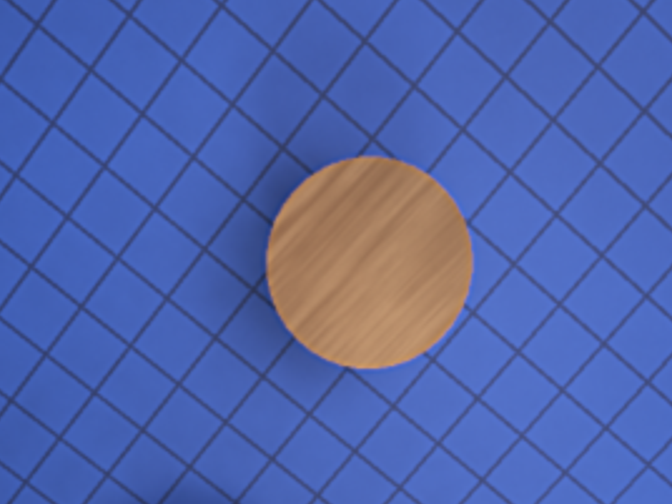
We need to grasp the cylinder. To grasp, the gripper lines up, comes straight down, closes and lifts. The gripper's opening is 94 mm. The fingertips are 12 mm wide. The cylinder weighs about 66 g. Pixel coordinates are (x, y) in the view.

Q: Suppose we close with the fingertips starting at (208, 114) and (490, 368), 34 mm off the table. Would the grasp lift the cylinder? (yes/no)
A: yes
